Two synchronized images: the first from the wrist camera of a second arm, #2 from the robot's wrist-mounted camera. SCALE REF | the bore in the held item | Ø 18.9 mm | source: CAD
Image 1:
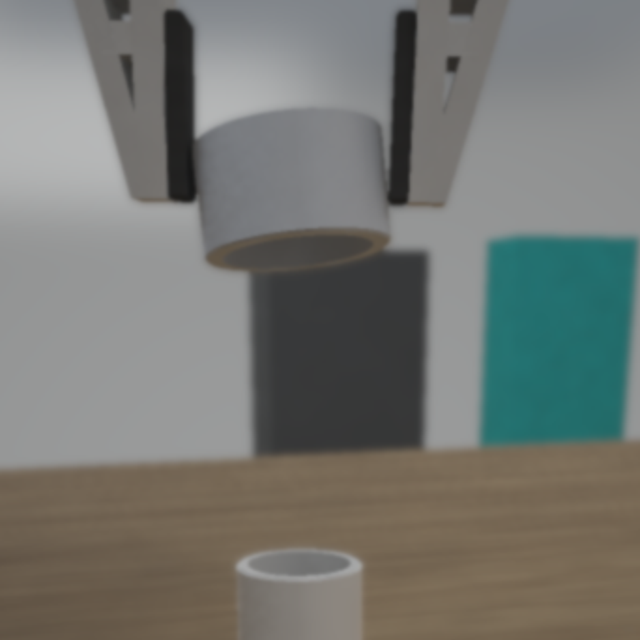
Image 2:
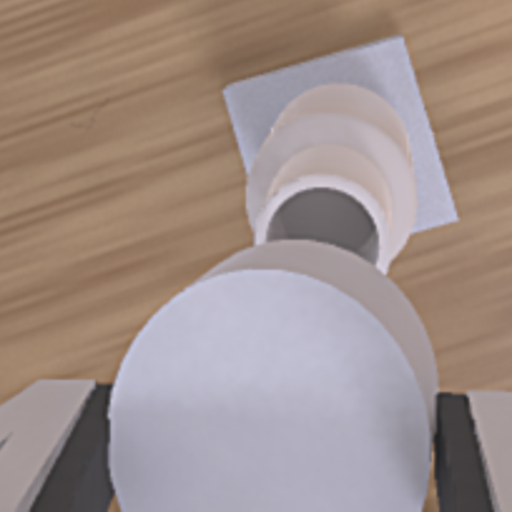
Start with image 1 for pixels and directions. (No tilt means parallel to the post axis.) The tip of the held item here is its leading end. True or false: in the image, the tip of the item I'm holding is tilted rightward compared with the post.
True
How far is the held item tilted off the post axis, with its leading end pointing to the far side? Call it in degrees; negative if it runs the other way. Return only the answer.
-7
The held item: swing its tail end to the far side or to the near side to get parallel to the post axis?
near side
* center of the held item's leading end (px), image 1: x=298, y=253
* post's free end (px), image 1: x=299, y=563
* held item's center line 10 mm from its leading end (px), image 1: x=289, y=169
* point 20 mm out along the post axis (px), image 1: x=297, y=413
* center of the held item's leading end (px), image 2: x=298, y=383
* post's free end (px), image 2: x=322, y=244
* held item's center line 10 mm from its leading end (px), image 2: x=274, y=424
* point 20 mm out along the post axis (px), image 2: x=311, y=301
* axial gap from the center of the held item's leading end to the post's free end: 39.8 mm
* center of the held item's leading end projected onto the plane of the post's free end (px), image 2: x=324, y=243
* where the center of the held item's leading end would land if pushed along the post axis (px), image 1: x=301, y=562
